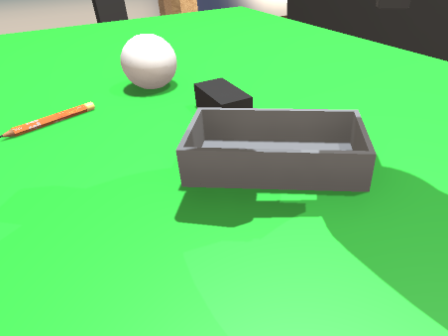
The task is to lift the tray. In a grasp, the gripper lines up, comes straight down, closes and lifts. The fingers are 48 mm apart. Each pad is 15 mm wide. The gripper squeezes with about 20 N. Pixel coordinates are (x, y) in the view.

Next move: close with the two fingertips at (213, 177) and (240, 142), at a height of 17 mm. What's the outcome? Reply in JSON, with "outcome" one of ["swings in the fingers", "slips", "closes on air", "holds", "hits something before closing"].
{"outcome": "holds"}
